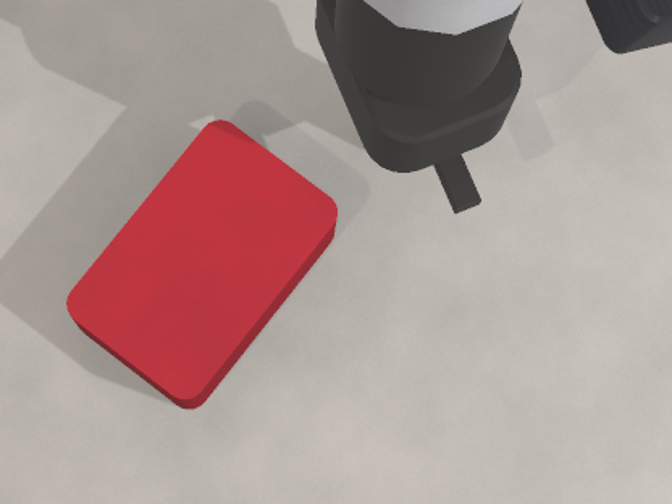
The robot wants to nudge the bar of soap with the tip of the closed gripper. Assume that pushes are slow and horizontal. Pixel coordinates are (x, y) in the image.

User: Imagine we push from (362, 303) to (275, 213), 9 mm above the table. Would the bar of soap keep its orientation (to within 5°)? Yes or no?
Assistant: No
